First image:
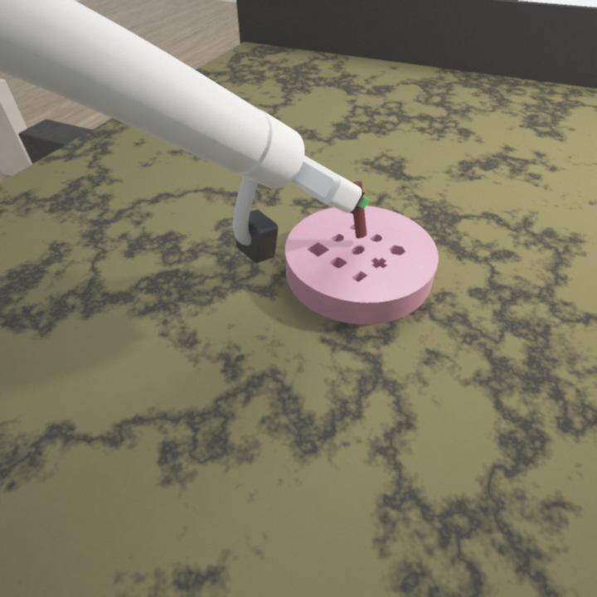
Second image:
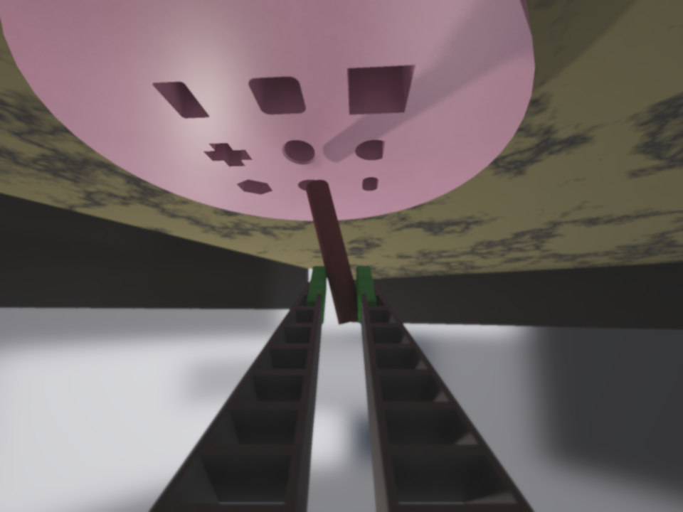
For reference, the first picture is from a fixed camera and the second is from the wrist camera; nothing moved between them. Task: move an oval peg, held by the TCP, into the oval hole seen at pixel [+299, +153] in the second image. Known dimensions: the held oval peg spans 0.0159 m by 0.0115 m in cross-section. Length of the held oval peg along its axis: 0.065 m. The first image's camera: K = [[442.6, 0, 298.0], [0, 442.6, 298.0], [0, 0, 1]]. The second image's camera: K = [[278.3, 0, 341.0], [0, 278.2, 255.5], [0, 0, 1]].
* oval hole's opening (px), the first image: (357,249)
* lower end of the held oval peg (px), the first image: (361,235)
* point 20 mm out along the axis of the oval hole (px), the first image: (359,236)
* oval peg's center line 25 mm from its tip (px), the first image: (359,216)
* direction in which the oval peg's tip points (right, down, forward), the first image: [0.18, 0.81, 0.57]
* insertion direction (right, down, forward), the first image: [0.01, 0.70, 0.71]
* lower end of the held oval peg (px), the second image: (317,187)
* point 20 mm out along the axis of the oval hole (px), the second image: (298,194)
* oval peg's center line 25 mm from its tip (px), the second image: (329,235)
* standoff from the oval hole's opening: 11.1 mm
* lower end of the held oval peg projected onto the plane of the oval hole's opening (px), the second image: (317,166)
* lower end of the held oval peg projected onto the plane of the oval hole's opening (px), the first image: (360,242)

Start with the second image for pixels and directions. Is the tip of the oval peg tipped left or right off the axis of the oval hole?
left

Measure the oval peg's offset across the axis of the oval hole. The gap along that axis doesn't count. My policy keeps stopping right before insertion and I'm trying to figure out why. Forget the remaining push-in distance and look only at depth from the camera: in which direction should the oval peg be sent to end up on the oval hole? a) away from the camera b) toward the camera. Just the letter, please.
b

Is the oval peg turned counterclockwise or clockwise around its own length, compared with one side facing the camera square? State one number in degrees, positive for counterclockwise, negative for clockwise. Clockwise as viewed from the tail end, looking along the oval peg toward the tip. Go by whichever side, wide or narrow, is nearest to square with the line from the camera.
-1

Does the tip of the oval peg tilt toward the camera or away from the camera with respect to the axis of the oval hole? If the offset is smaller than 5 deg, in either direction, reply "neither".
neither

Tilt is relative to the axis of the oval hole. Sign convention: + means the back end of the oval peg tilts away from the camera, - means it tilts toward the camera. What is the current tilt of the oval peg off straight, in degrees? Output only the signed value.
-3

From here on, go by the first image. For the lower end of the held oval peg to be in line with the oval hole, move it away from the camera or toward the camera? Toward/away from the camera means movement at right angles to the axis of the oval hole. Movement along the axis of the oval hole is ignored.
toward

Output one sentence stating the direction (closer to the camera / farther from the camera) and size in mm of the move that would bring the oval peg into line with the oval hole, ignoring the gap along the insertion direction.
Move it 13.8 mm closer to the camera.
